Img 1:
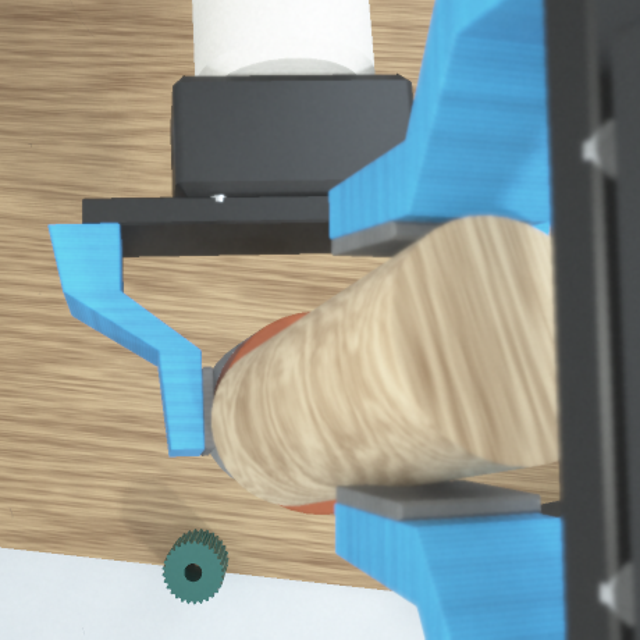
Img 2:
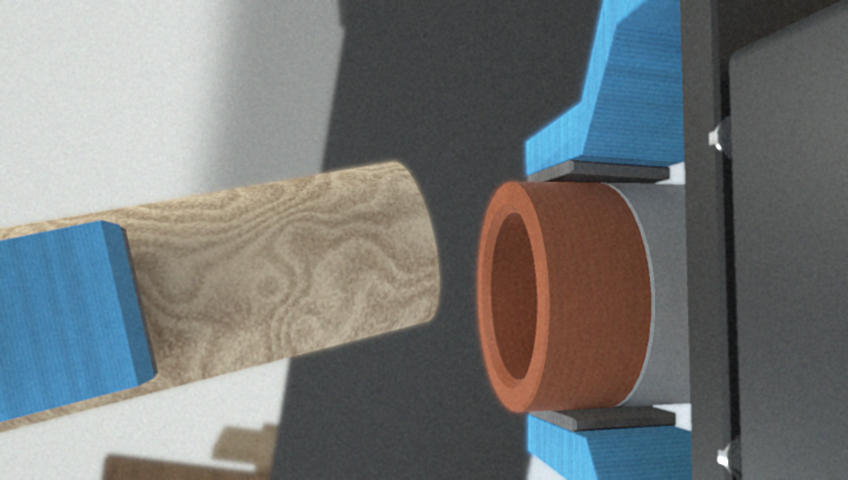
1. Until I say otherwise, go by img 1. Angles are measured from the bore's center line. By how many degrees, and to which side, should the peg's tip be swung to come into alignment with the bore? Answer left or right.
12 degrees, right

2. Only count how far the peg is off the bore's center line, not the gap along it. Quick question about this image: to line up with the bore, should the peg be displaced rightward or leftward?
It should be displaced rightward.

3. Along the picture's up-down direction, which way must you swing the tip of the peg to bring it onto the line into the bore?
Upward

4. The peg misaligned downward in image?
Yes
